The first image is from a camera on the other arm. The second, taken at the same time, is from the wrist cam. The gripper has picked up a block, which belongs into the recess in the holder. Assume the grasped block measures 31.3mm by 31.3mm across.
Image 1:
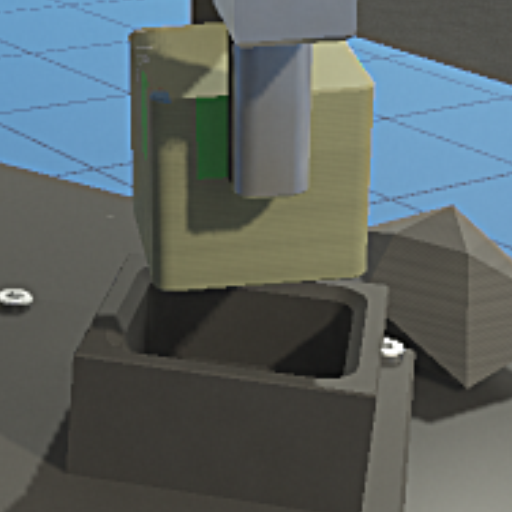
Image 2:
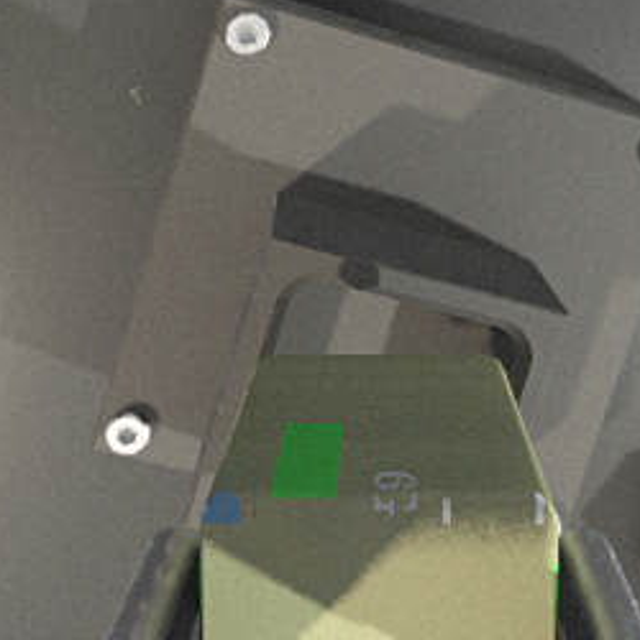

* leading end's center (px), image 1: [244, 239]
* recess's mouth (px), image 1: [241, 317]
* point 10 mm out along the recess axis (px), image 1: [247, 257]
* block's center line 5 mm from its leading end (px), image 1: [244, 209]
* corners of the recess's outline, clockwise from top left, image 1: [153, 265], [356, 292], [343, 376], [114, 344]
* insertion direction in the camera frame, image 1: [-0.06, 0.93, 0.37]
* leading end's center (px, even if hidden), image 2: [378, 477]
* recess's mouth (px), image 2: [378, 420]
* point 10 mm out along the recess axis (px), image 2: [384, 467]
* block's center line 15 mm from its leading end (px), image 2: [378, 558]
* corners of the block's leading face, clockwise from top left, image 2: [256, 355], [500, 355], [500, 598], [256, 598]
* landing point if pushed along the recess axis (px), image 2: [370, 414]
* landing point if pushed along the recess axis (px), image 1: [236, 319]
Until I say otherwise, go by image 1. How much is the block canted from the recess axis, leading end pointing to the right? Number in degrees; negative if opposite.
5
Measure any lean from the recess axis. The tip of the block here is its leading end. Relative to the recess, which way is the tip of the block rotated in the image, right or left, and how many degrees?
Right, 5 degrees
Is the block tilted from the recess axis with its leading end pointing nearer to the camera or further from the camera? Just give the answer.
further
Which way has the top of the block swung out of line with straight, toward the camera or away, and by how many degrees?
Toward the camera, 6°
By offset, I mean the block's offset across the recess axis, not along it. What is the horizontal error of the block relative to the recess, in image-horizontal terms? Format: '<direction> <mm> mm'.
left 0.8 mm
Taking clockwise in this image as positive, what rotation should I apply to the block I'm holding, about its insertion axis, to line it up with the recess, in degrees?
+17°
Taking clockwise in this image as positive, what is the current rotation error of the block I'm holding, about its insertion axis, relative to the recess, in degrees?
-17°
